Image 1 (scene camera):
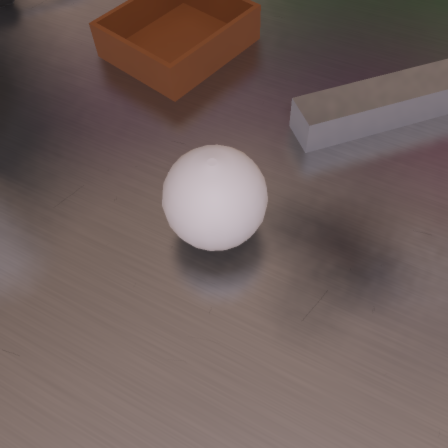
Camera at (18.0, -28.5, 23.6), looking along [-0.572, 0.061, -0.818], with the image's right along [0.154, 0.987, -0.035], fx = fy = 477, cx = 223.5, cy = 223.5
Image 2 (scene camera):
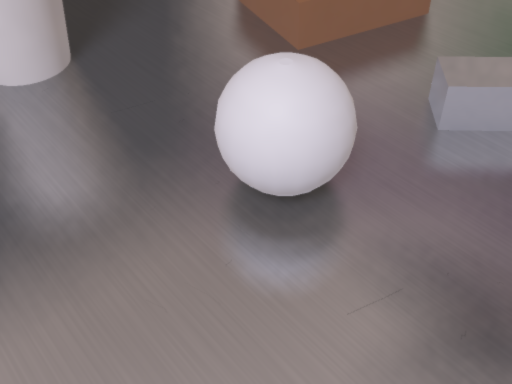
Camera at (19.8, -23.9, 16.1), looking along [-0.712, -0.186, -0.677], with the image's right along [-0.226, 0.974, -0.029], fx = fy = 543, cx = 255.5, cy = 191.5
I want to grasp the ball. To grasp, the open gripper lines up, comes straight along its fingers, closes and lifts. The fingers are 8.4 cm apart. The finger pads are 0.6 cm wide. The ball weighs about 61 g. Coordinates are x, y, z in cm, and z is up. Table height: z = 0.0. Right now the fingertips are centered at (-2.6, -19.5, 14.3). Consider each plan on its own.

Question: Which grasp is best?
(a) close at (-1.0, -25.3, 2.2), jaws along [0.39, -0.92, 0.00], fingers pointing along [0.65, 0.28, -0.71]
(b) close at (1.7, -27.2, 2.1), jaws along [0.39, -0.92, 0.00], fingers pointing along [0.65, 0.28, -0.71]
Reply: (b)

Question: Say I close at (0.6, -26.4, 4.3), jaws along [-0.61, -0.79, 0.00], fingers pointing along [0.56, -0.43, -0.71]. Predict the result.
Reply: It slips out of the fingers as they lift.

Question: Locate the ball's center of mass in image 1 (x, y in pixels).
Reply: (214, 197)

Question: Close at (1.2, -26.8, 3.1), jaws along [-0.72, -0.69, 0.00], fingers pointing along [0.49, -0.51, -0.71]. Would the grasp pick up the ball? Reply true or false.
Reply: true

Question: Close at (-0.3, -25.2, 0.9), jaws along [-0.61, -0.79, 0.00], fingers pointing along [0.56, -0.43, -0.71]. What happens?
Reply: The fingers miss it, and close on air.

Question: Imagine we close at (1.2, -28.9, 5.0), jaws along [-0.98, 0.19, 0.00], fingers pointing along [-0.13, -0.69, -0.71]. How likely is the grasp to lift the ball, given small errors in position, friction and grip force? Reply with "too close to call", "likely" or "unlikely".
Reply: unlikely

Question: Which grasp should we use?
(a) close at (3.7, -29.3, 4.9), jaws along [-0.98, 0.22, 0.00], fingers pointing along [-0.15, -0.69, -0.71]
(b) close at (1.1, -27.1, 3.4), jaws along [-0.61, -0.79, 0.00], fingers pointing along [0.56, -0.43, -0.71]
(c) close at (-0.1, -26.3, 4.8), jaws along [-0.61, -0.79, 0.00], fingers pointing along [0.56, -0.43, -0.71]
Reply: (b)

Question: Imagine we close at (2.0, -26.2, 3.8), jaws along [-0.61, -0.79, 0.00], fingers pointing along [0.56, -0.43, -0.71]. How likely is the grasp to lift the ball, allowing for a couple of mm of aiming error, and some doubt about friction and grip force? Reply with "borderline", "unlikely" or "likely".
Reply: borderline
